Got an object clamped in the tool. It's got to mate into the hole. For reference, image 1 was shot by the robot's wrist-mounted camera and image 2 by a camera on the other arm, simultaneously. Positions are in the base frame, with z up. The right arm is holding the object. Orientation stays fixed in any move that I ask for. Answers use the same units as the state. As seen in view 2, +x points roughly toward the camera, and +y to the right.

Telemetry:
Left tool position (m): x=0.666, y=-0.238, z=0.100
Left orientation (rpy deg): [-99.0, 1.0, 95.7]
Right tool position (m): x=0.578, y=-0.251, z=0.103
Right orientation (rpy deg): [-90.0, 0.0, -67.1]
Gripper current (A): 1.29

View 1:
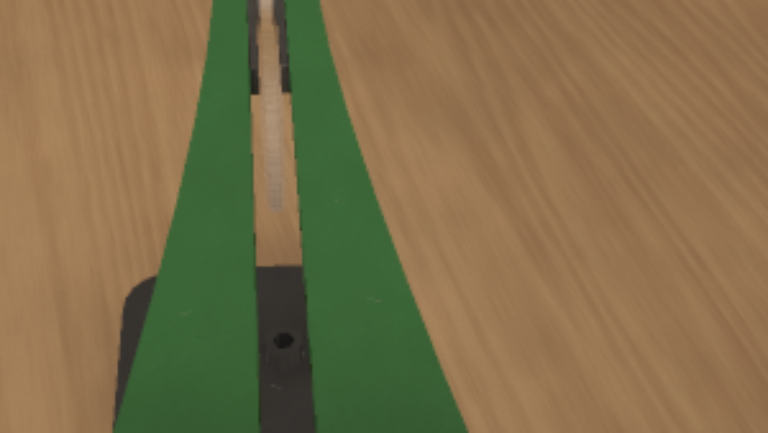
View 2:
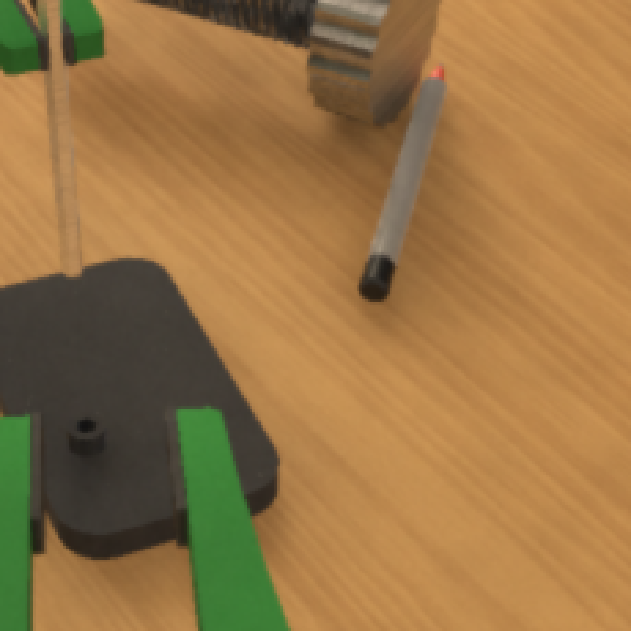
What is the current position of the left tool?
x=0.666, y=-0.238, z=0.100

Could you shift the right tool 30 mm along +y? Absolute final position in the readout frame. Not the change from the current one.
x=0.578, y=-0.221, z=0.103
